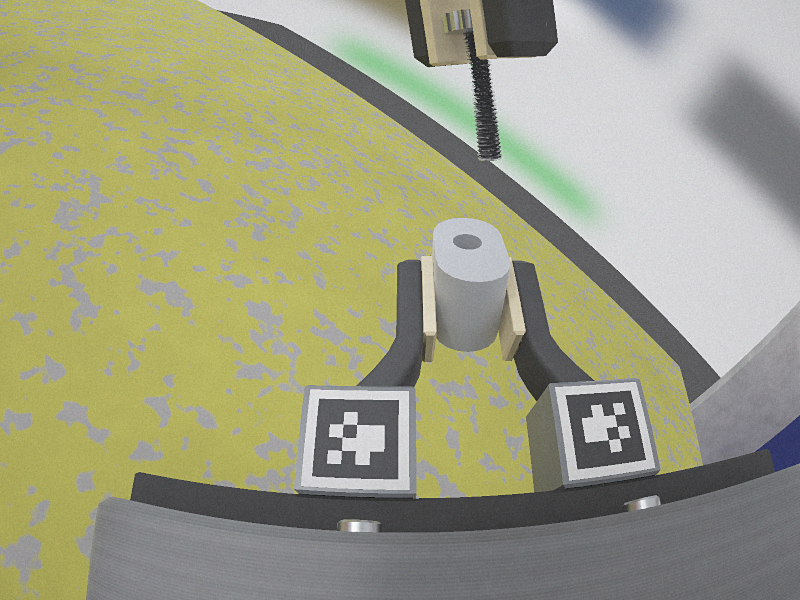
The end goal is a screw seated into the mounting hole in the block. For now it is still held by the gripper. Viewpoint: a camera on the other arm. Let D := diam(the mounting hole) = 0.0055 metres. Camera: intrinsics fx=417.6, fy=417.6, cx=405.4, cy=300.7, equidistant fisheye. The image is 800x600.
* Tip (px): (490, 158)
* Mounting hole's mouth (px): (467, 241)
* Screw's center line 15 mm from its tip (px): (480, 67)
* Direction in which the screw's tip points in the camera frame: [0.15, 0.86, 0.49]
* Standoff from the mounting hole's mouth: 17.6 mm
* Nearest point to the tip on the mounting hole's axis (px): (475, 153)
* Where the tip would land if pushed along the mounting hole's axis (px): (480, 249)

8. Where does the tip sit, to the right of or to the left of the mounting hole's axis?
Right

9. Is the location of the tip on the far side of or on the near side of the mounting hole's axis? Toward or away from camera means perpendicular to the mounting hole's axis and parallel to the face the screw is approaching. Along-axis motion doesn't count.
Near side

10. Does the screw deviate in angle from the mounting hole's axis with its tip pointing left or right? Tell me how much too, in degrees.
Right, 10.2°

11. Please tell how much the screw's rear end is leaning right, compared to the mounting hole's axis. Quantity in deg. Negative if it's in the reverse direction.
-10.2

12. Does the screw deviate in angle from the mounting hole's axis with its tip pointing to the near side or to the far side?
Near side

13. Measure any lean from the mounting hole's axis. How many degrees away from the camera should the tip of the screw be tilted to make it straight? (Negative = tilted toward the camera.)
8.5°
